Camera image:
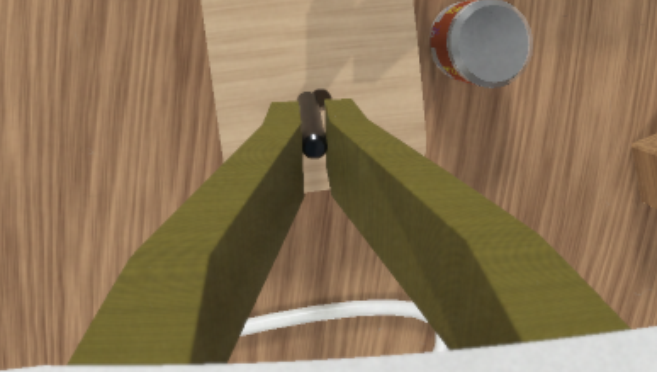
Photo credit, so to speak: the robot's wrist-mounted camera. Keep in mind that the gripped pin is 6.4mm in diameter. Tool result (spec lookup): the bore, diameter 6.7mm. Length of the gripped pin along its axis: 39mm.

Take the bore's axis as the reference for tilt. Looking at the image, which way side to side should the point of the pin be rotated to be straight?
Left

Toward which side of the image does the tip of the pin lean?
Right

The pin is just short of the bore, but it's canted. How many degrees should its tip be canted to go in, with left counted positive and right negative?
+2°

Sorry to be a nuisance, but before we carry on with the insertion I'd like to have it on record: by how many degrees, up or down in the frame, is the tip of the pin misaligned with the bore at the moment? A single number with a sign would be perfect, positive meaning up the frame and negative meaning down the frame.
+11°

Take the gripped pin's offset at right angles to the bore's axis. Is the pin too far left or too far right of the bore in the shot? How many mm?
Left, 4.3 mm

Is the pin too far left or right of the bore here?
left
